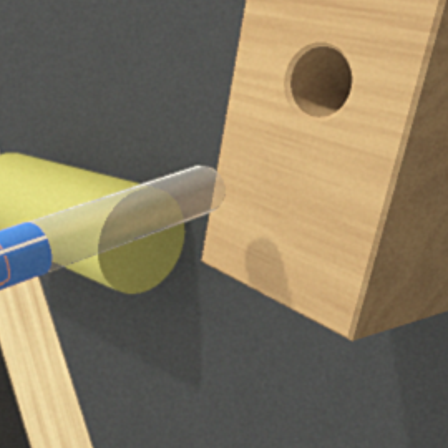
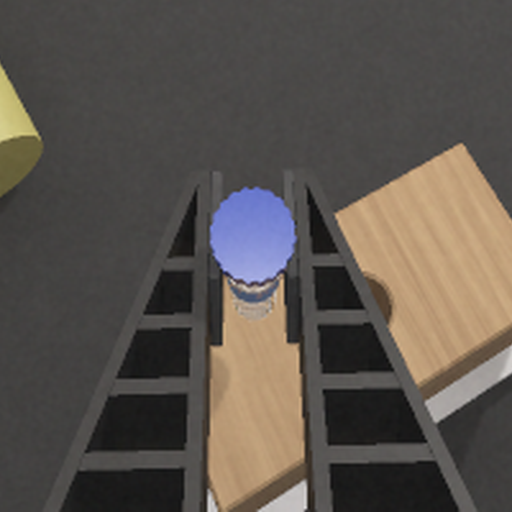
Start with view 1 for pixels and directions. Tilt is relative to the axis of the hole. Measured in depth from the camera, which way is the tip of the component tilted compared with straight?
Away from the camera

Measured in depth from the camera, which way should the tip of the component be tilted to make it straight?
Toward the camera

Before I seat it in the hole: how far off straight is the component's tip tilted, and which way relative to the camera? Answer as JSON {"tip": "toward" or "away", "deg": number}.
{"tip": "away", "deg": 5}

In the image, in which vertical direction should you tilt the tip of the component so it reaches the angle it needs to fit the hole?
Down

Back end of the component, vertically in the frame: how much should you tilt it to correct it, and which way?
6°, up

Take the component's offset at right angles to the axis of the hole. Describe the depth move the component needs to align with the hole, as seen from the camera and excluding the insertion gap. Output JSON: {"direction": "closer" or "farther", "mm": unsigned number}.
{"direction": "closer", "mm": 16.1}

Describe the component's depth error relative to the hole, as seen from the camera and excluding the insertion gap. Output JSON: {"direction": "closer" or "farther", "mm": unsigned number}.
{"direction": "farther", "mm": 16.1}

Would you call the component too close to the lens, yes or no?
No

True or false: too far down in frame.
True

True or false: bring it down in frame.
False

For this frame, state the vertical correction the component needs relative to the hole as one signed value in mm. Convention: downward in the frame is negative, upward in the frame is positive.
+14.1 mm
